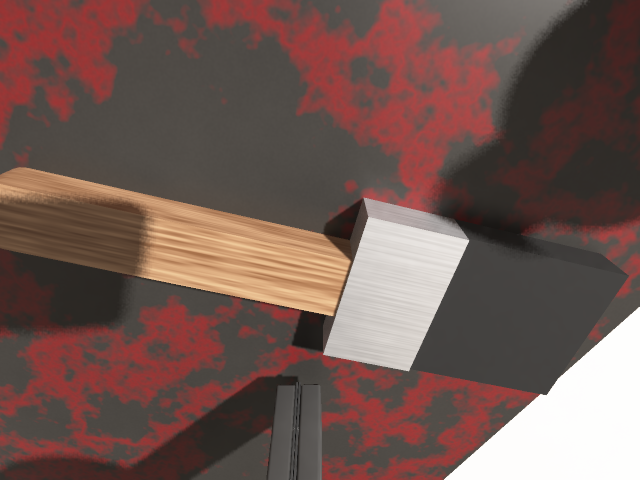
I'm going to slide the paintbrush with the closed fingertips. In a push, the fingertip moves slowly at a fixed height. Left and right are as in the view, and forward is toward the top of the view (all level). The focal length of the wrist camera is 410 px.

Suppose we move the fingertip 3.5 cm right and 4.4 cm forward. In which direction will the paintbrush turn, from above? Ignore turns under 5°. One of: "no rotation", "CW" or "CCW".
CCW
